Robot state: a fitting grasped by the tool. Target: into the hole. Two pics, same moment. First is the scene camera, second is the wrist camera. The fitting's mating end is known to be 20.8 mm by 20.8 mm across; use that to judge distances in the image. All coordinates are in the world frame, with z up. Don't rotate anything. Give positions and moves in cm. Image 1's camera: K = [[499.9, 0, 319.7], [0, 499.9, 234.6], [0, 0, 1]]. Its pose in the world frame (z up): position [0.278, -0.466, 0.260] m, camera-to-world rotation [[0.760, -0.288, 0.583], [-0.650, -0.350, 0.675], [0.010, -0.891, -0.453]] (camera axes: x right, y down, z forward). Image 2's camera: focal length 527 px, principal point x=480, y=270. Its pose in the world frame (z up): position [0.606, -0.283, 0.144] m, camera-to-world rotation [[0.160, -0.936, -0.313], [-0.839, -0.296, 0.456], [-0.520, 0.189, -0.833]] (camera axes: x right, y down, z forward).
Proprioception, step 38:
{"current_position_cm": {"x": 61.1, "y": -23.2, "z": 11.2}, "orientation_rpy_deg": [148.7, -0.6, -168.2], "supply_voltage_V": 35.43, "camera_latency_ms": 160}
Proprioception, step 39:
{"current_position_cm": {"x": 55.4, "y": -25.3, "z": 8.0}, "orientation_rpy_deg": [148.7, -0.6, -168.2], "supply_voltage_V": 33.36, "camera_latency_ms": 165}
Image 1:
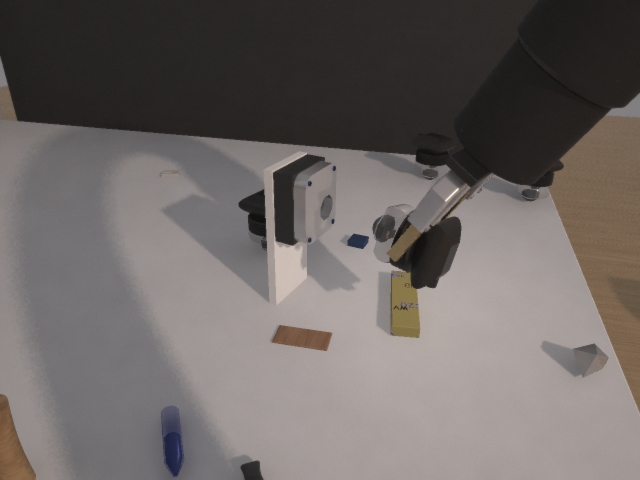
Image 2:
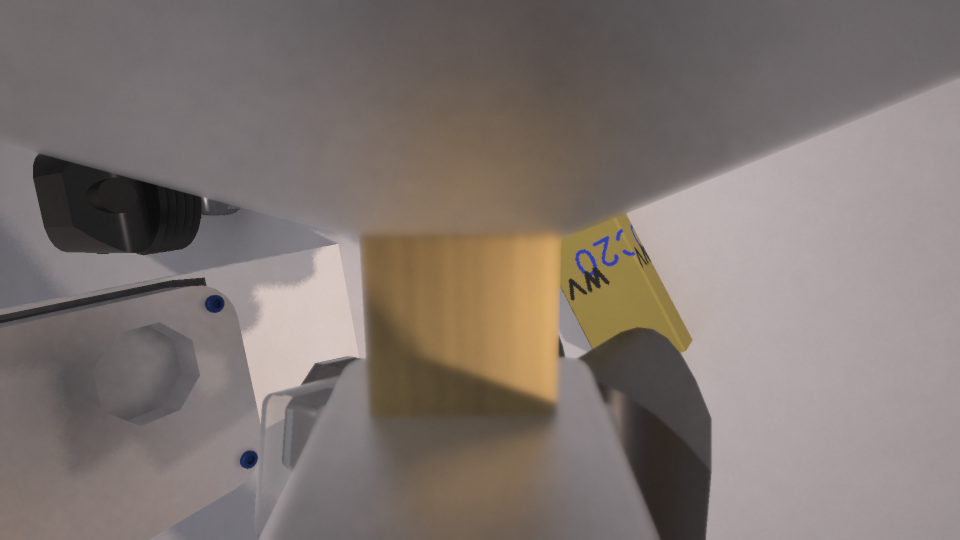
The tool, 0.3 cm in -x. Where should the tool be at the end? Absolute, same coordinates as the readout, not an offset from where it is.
{"x": 55.1, "y": -25.3, "z": 8.0}
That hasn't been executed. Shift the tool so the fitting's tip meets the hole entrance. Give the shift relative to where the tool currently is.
{"x": -1.2, "y": 4.7, "z": 0.2}
